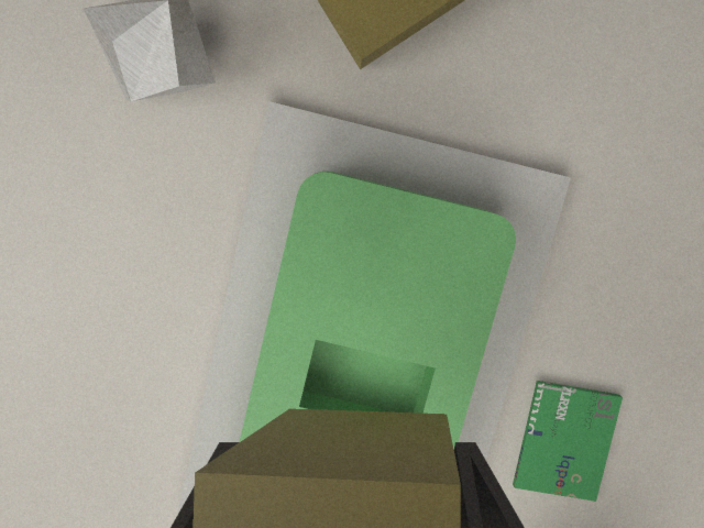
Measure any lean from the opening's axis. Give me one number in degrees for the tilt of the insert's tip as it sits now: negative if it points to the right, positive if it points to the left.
-6.0°
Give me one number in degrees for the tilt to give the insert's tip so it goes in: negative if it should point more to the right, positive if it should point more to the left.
+6.0°
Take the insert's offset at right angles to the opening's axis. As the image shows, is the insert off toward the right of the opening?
No
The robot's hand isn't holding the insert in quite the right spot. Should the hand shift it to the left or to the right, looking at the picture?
It should shift it to the right.
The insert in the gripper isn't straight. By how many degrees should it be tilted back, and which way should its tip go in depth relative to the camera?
14.1°, tip toward the camera
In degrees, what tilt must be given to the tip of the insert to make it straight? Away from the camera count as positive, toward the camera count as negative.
-14.1°
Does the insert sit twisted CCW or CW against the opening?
It sits twisted 13.9° CCW.
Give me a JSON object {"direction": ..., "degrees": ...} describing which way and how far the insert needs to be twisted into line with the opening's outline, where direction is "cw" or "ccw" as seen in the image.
{"direction": "cw", "degrees": 13.9}
